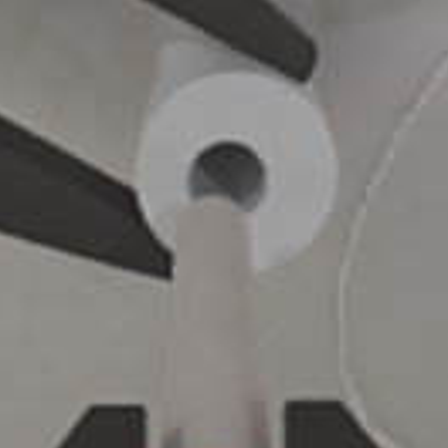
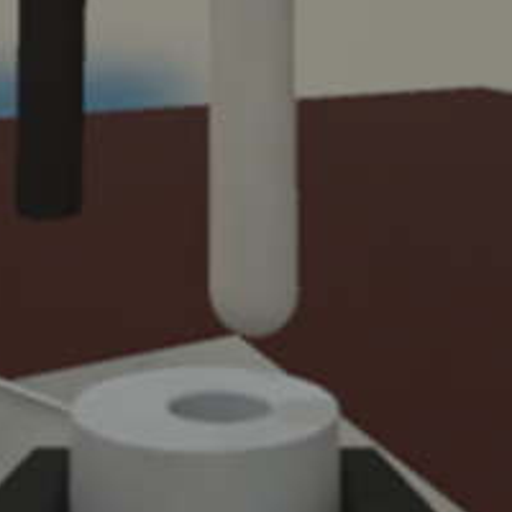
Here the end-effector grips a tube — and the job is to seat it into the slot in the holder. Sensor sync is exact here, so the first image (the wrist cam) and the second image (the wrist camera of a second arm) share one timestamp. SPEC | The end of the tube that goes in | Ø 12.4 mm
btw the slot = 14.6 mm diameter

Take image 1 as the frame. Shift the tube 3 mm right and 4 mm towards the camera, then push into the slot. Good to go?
Yes. It's already straight, so go ahead.
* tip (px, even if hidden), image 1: x=212, y=221
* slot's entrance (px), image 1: x=227, y=182
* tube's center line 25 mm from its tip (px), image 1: x=213, y=276
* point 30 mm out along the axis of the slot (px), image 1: x=231, y=241
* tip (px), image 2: x=254, y=334
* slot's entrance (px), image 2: x=220, y=404
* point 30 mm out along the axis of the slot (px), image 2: x=220, y=186
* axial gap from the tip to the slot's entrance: 10 mm
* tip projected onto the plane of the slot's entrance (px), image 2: x=254, y=406
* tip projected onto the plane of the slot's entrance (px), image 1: x=212, y=202
